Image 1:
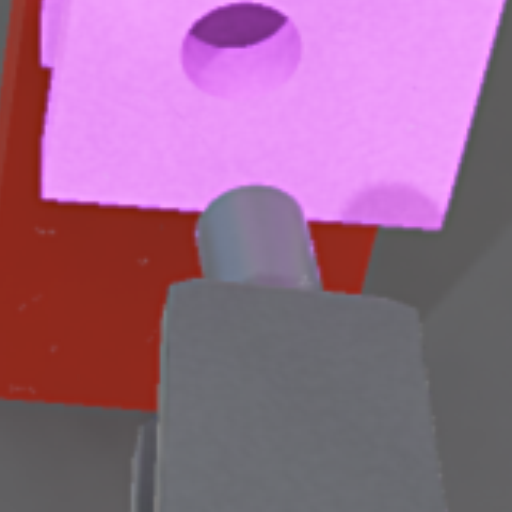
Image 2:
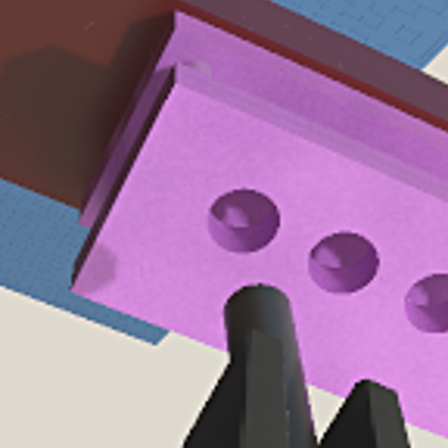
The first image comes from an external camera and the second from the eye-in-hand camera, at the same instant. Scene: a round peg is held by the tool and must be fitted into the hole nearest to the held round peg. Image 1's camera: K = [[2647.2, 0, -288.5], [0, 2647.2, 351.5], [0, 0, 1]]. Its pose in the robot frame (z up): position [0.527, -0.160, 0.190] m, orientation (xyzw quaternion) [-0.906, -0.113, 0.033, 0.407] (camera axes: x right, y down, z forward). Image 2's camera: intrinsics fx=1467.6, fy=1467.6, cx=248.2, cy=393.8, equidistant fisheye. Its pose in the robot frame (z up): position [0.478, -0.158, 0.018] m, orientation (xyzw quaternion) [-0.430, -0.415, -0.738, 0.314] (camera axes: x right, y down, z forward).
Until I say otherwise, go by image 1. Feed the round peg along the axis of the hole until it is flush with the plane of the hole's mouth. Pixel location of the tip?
(231, 47)
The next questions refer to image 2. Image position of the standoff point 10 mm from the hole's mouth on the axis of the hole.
(246, 258)
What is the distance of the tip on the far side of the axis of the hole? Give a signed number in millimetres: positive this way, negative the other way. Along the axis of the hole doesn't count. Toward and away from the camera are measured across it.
-0.5
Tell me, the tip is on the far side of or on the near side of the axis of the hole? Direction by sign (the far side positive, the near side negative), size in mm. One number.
-0.5
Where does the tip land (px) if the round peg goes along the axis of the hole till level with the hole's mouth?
(248, 217)
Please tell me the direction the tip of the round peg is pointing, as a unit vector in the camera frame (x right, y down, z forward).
[-0.09, -0.63, 0.77]
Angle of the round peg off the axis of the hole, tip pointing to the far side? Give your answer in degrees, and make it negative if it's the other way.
-4
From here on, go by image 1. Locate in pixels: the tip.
(249, 224)
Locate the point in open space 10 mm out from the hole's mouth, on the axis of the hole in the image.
(249, 125)
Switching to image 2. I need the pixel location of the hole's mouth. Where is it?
(243, 221)
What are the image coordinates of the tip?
(256, 308)
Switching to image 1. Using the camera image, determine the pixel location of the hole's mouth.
(241, 52)
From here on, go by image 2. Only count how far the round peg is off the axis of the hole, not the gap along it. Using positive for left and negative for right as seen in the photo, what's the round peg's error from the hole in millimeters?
-0.7 mm
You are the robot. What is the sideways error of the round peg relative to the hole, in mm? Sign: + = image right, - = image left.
+0.7 mm
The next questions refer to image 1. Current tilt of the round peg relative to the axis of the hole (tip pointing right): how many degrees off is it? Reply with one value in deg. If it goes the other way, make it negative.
-3
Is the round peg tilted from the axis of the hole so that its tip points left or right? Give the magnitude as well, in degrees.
left, 3 degrees
